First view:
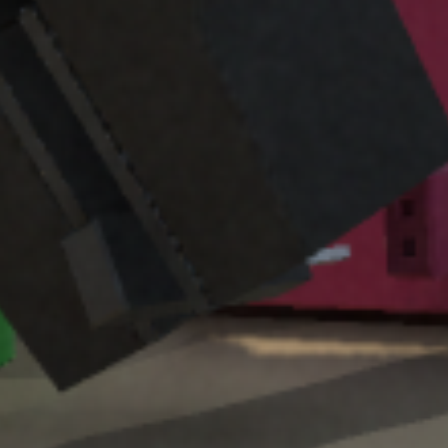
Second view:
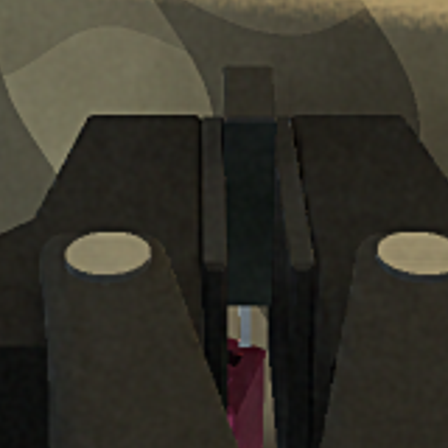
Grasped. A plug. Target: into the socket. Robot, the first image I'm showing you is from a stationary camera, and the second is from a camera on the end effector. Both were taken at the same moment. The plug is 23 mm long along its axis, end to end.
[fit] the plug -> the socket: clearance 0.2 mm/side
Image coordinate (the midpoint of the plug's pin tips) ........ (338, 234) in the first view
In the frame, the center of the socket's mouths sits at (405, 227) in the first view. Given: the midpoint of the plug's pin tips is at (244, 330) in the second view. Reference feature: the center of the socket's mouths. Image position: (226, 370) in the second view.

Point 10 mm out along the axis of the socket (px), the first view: (305, 242)
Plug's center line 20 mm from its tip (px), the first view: (127, 268)
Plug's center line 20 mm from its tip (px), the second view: (248, 126)
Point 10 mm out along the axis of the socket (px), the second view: (227, 277)
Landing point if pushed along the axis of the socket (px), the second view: (243, 375)
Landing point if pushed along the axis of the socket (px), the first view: (389, 226)
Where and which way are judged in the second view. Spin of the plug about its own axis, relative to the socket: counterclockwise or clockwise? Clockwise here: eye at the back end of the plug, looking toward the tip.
Counterclockwise
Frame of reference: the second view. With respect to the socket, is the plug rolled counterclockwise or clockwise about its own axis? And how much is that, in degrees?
Counterclockwise, 22.9°
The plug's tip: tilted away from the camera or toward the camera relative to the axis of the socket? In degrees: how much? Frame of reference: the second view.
0.0°
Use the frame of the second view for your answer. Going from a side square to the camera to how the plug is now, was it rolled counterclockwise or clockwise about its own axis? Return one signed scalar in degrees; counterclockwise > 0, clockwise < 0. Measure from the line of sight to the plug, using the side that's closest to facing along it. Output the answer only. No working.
2.7
